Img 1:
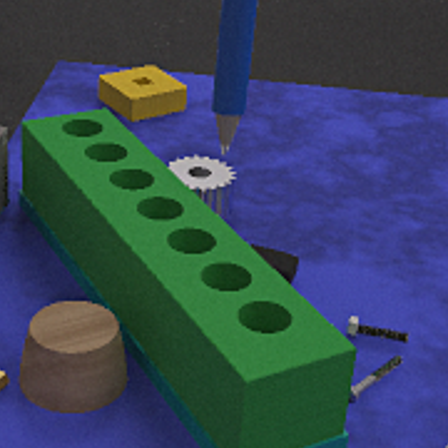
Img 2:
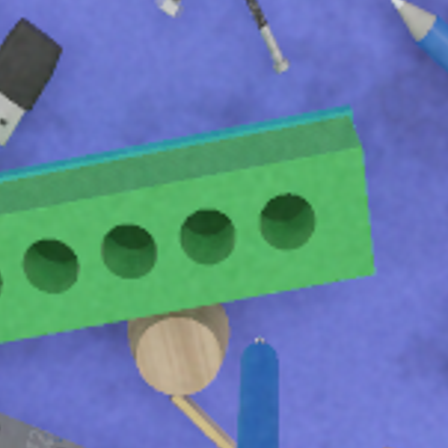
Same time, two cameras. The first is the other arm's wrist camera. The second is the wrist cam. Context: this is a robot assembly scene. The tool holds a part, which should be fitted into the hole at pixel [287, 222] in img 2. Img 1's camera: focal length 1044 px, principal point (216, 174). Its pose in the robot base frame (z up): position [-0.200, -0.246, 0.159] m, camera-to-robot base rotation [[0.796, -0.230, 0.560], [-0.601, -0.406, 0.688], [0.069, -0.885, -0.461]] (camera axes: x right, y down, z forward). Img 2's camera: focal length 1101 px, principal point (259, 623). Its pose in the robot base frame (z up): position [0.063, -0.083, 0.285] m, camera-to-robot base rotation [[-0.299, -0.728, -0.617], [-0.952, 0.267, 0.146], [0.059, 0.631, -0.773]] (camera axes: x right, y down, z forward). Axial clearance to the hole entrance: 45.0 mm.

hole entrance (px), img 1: (264, 316)
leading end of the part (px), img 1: (224, 155)
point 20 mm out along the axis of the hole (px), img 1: (271, 253)
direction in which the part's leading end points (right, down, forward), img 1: [-0.09, 0.92, 0.39]
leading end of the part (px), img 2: (259, 338)
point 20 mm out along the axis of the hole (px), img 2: (293, 250)
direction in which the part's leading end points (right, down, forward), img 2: [0.01, -0.60, 0.80]
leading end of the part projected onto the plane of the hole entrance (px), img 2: (250, 266)
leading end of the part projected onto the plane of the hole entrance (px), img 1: (212, 302)

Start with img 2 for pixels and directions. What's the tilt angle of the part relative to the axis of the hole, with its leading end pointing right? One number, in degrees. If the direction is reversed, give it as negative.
3

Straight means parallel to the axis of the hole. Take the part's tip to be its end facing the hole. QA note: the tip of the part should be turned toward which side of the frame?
Left

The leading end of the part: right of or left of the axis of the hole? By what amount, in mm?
11.8 mm left

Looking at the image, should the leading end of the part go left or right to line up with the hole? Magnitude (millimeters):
11.8 mm right

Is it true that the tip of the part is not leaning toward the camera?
Yes

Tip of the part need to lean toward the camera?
Yes

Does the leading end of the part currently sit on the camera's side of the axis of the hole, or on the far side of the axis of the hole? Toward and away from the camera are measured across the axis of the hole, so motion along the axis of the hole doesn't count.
far side

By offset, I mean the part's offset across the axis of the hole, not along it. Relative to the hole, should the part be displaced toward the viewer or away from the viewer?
Toward the viewer

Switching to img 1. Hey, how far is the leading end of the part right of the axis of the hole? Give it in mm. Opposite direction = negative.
-14.6

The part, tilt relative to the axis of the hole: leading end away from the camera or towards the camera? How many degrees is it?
5 degrees towards

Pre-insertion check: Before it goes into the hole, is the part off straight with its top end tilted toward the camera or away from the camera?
Its top end is tilted 5° away from the camera.
